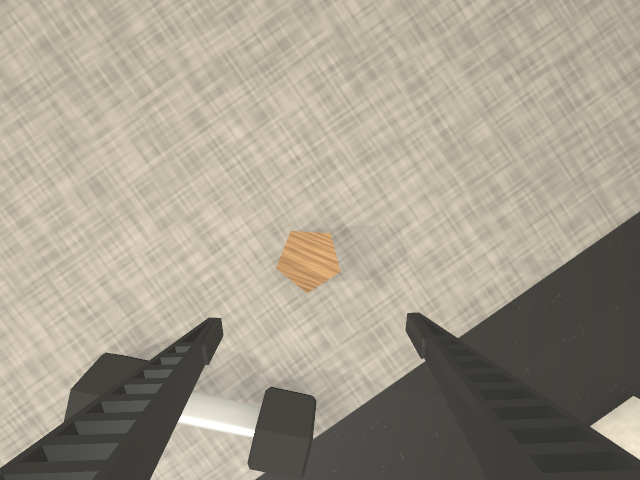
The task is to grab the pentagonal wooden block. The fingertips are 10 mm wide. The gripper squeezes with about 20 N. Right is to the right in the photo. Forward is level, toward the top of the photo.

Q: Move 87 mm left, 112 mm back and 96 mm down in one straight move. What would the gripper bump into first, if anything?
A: The dumbbell

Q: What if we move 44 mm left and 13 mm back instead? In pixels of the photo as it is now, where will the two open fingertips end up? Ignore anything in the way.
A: (133, 353) and (319, 348)

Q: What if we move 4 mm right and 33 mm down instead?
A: (247, 307) and (393, 304)

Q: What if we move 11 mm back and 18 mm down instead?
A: (233, 335) and (394, 330)

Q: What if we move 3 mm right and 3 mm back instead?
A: (228, 332) and (411, 327)
